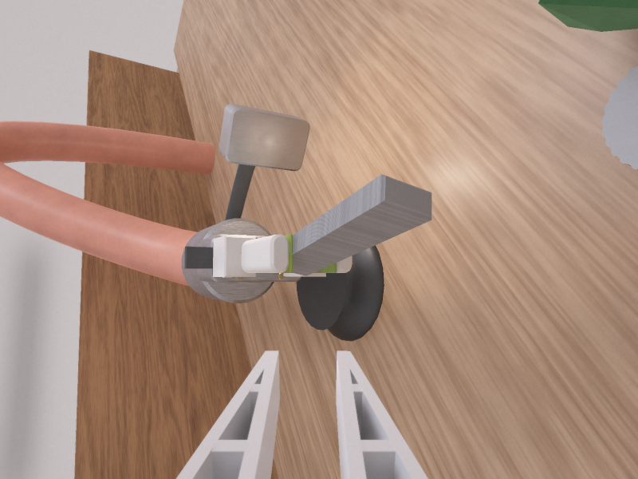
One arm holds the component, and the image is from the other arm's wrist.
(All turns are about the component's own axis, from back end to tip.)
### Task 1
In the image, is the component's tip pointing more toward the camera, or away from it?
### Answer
Toward

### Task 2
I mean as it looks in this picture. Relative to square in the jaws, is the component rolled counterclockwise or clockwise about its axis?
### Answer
Clockwise

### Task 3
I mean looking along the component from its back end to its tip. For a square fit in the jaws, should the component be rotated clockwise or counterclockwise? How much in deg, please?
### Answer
Clockwise, 12°
